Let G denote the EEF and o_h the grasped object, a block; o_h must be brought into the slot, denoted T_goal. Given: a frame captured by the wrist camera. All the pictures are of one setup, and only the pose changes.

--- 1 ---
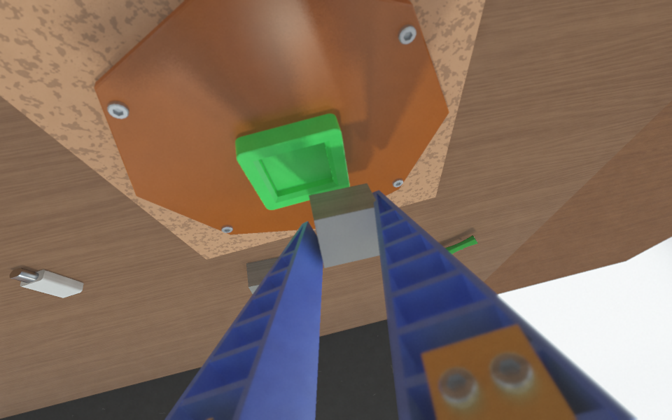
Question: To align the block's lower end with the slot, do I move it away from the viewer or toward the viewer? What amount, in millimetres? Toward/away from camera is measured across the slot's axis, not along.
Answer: 15 mm toward

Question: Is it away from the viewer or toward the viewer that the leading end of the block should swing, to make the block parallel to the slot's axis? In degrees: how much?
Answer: 23.1° toward

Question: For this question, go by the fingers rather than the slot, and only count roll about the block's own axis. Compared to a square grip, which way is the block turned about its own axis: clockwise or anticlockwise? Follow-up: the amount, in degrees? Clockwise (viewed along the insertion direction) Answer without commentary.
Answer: 19.1° clockwise
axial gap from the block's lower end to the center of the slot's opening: 18 mm

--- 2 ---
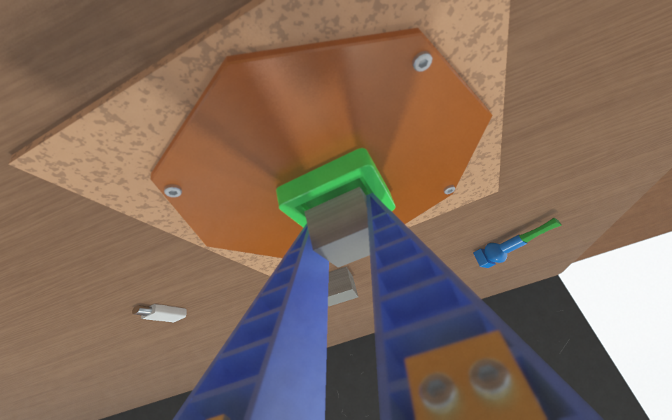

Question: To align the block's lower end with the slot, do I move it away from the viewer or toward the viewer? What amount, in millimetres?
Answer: 0 mm

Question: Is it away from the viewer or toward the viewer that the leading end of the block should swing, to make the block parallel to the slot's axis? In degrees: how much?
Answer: 0.0°

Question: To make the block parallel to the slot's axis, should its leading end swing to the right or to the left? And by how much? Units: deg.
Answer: 0.0°

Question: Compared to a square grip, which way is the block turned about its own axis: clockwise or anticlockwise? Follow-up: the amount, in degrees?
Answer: 0.0°
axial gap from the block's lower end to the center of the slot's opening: 2 mm

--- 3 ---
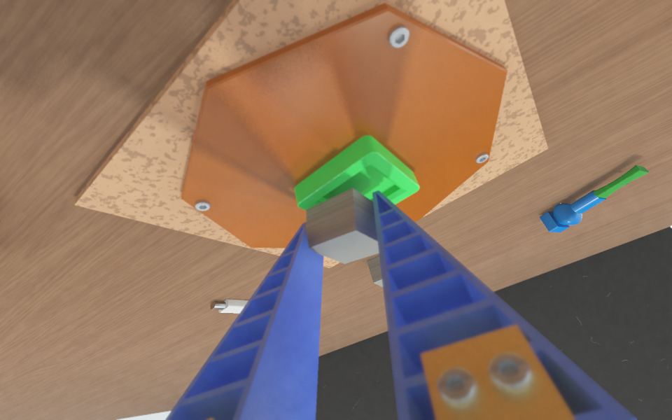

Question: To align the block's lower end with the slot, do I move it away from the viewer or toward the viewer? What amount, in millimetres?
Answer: 0 mm

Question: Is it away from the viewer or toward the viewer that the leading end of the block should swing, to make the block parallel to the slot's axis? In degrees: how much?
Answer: 0.7° away

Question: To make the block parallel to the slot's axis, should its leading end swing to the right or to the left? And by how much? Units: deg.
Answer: 11.5° left

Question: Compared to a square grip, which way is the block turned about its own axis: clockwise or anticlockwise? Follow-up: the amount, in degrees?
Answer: 16.4° anticlockwise
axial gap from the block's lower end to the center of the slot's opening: 4 mm

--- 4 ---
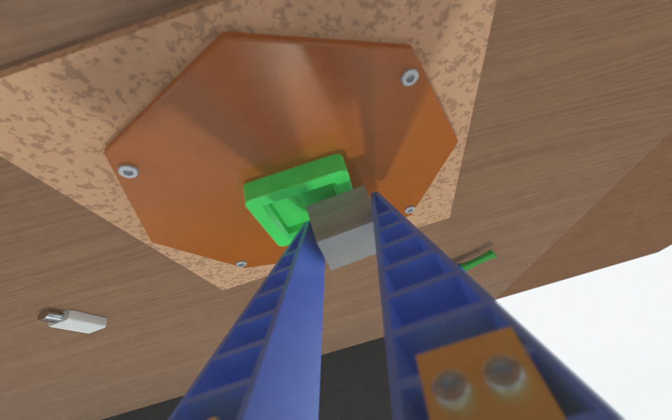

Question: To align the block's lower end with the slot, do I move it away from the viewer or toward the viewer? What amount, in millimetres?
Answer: 4 mm toward

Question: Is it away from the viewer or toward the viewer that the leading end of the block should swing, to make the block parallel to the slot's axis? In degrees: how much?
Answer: 4.4° toward

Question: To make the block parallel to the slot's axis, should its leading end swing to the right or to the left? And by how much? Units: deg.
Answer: 2.7° right

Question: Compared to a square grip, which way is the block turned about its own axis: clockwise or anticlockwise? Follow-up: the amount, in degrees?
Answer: 12.5° clockwise
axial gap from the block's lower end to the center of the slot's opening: 2 mm
